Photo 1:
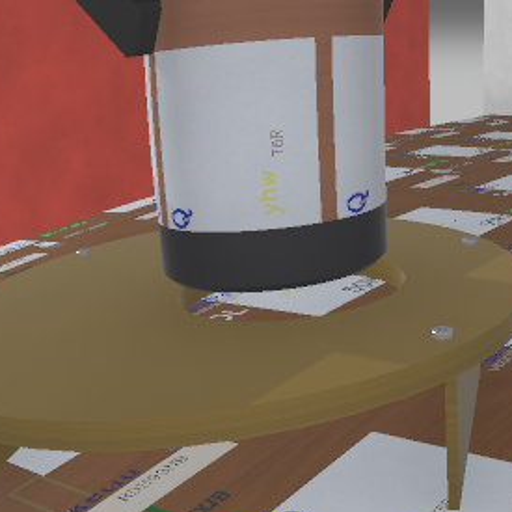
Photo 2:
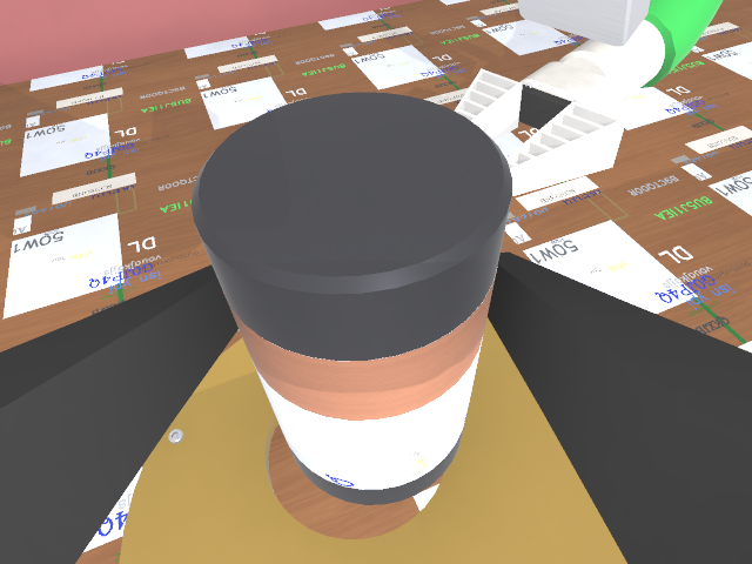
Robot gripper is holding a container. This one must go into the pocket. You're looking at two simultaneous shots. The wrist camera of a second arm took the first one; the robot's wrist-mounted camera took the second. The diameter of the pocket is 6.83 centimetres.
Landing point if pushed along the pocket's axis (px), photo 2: (375, 426)
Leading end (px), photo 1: (275, 260)
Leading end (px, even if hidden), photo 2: (374, 415)
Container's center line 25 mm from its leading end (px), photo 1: (269, 174)
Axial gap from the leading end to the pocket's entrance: 9.4 mm
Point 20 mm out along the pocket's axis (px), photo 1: (286, 217)
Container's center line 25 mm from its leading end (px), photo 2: (371, 380)
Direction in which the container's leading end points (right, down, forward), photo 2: [0.04, 0.66, 0.75]
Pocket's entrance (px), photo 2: (356, 439)
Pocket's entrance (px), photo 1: (291, 282)
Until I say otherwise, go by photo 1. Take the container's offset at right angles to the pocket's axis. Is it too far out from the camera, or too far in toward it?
Too far in toward the camera, 7.9 mm.
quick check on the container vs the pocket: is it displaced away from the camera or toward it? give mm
toward the camera, 7.9 mm
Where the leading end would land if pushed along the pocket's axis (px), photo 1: (278, 291)
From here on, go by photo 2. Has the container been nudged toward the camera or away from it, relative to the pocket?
Away from it
